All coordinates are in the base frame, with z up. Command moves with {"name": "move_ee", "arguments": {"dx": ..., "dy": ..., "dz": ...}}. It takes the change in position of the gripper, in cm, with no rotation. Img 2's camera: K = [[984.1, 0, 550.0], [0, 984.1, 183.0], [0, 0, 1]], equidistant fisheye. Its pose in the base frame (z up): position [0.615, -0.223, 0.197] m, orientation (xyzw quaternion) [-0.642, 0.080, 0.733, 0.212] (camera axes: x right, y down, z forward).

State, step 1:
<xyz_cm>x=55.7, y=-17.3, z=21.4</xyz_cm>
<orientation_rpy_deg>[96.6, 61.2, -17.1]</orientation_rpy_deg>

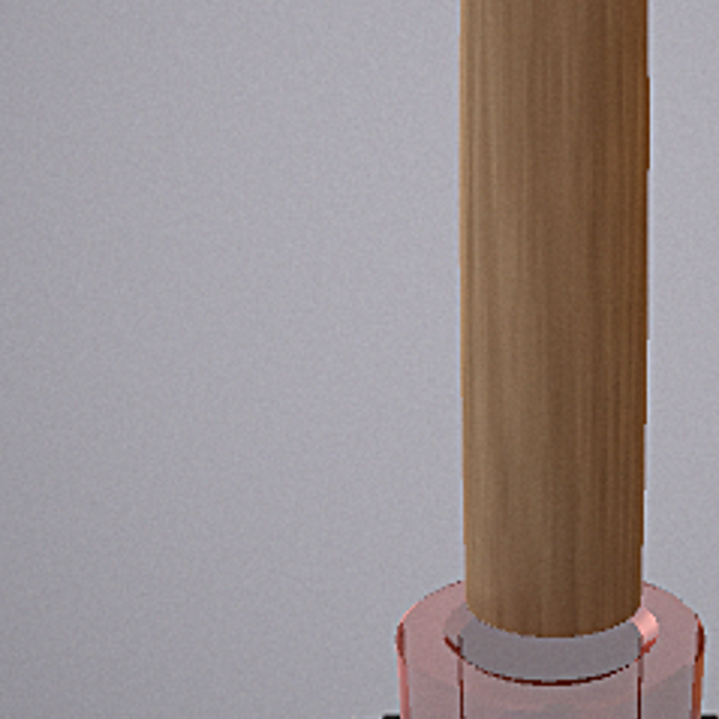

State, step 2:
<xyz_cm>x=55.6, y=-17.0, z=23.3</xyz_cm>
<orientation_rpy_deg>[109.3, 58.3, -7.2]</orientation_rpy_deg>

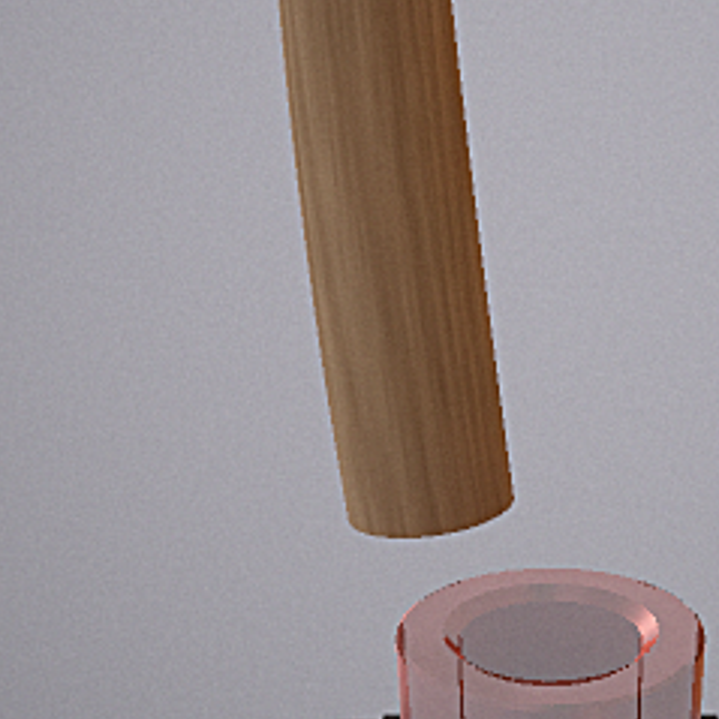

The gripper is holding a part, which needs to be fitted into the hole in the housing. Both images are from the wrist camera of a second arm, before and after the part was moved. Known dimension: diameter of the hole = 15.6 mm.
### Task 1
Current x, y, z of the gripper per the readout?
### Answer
x=55.6, y=-17.0, z=23.3
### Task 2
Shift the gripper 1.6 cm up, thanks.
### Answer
{"name": "move_ee", "arguments": {"dx": 0.0, "dy": 0.0, "dz": 1.6}}
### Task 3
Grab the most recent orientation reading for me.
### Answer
[109.3, 58.3, -7.2]
